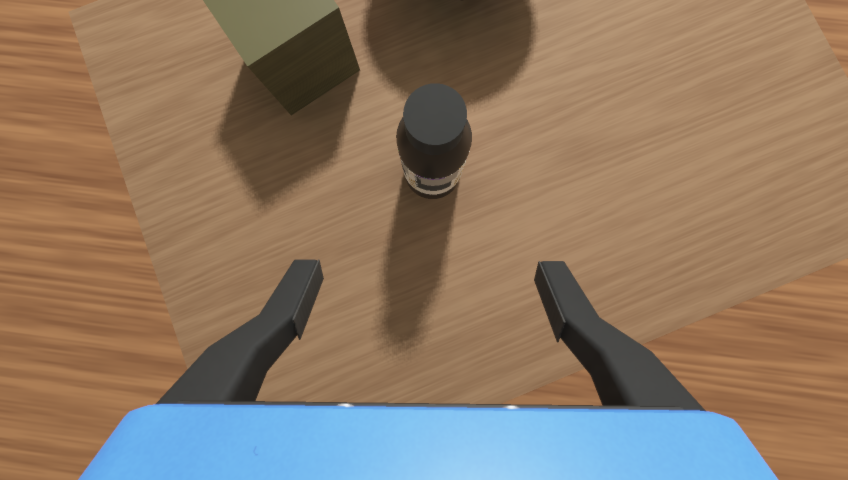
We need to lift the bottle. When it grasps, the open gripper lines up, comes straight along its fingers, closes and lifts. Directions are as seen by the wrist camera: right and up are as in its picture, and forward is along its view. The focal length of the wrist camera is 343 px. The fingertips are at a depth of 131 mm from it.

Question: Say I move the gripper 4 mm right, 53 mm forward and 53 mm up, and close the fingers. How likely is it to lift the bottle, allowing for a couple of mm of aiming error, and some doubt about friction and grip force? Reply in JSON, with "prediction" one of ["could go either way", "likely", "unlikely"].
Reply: {"prediction": "likely"}

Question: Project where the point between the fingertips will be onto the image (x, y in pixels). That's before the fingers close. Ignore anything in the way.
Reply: (435, 163)

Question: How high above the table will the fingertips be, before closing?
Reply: 53 mm
